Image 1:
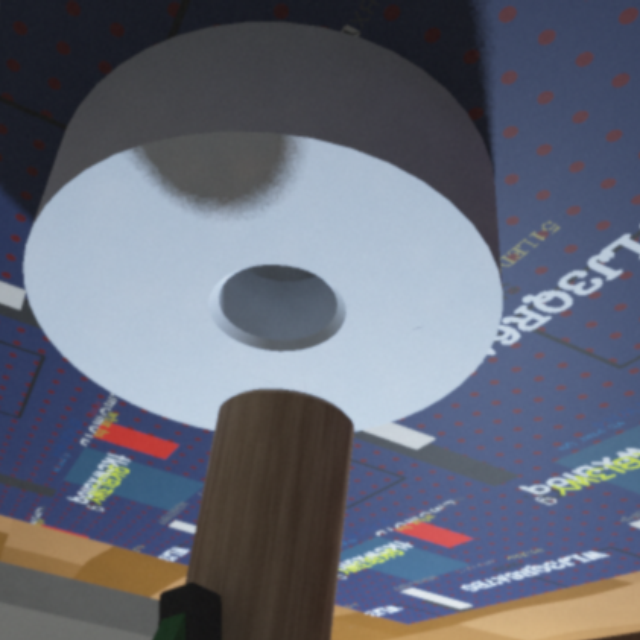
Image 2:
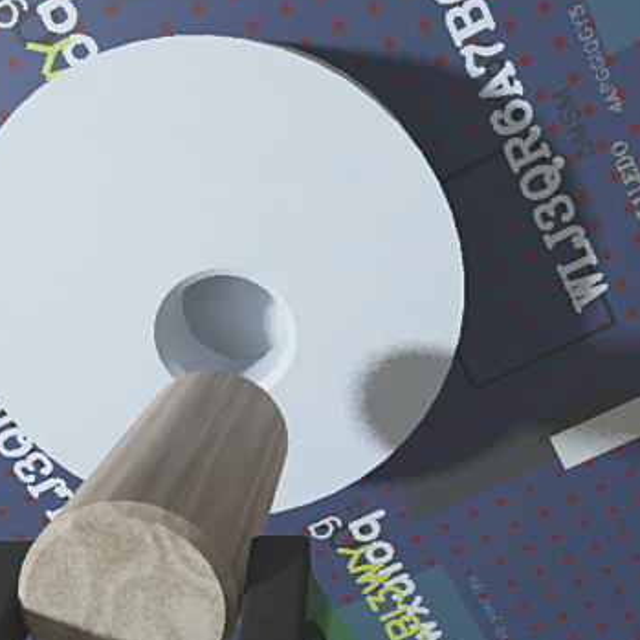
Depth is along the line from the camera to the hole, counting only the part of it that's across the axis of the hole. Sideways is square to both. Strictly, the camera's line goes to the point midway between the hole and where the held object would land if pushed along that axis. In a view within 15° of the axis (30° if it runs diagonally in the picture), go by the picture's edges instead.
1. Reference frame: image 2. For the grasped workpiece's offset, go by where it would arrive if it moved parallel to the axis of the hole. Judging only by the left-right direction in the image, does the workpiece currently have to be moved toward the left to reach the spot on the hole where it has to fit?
Yes
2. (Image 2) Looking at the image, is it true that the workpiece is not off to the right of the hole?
No
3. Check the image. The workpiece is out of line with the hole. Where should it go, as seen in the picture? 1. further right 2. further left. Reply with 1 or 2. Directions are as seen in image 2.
2
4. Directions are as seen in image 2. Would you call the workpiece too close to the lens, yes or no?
No
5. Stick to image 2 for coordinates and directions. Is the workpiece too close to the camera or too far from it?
Too far
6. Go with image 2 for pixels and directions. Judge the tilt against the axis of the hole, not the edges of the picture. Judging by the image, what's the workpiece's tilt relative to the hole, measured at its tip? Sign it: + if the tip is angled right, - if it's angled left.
5°
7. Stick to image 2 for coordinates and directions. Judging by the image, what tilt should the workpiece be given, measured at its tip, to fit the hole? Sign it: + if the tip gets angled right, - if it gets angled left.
-5°
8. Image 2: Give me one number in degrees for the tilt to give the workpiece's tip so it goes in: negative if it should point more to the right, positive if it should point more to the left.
+5°
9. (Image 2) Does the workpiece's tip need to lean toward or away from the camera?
It needs to lean toward the camera.
